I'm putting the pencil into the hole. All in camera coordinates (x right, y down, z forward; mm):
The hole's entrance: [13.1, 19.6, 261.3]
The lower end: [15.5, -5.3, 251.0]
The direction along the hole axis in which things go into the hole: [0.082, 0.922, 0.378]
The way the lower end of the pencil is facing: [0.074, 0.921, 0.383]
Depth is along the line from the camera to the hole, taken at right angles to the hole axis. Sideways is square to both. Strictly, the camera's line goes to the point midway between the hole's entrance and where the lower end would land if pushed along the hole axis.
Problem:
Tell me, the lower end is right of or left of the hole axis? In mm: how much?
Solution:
Right, 4.6 mm
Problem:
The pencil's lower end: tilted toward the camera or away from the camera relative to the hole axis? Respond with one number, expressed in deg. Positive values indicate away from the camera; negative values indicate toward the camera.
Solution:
0.3
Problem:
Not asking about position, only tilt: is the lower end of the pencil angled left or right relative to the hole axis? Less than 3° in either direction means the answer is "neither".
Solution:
neither
